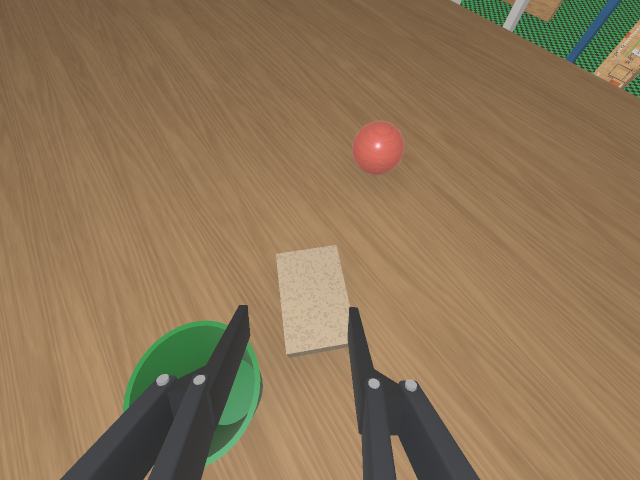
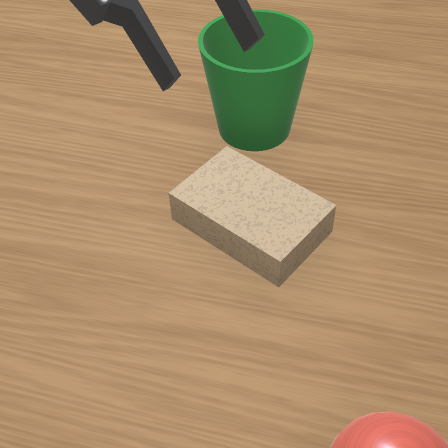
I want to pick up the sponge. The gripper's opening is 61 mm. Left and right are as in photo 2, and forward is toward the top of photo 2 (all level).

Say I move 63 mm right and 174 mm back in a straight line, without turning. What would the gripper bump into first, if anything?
Nothing
